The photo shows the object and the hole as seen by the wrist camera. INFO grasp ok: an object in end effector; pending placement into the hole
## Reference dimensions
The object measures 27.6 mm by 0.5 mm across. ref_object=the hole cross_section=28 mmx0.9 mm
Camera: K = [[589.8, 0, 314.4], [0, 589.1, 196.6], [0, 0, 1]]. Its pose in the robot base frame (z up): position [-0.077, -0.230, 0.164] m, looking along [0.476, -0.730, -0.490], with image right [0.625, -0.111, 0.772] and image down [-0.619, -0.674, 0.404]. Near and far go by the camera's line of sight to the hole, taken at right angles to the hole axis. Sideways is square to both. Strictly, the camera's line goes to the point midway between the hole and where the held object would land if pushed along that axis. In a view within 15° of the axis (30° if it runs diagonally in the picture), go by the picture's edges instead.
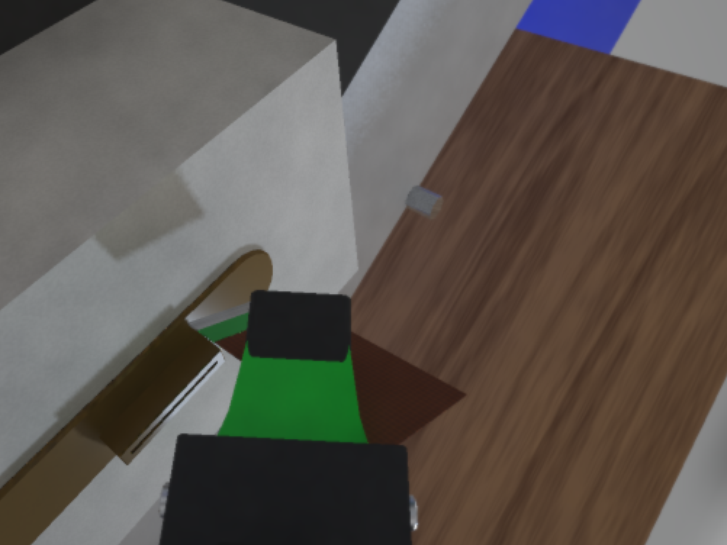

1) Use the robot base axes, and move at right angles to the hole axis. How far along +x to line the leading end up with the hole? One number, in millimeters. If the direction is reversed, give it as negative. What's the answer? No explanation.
-23.4
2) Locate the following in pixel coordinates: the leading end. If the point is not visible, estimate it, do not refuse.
(236, 307)
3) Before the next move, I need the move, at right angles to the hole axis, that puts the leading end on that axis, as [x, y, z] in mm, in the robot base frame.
[-23.4, -17.0, 0.0]
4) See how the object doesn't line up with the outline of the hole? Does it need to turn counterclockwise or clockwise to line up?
counterclockwise
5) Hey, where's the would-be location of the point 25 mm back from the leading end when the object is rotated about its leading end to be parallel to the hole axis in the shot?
(317, 363)
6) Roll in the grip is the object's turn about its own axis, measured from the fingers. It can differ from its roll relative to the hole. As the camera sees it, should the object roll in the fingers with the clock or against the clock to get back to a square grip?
against the clock
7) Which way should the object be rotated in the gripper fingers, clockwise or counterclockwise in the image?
Counterclockwise
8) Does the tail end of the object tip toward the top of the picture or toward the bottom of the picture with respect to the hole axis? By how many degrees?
1° up
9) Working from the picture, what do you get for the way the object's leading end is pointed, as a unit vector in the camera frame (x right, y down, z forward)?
[-0.71, -0.26, 0.65]
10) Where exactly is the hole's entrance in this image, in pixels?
(176, 405)
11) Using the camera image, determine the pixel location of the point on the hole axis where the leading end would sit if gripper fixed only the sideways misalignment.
(184, 413)
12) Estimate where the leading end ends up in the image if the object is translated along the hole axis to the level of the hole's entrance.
(227, 300)
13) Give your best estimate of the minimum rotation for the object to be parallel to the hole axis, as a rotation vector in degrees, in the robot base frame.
[13, 1, 0]
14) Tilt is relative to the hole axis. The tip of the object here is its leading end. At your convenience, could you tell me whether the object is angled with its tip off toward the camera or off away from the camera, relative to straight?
Away
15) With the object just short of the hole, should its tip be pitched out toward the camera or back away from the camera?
Out toward the camera
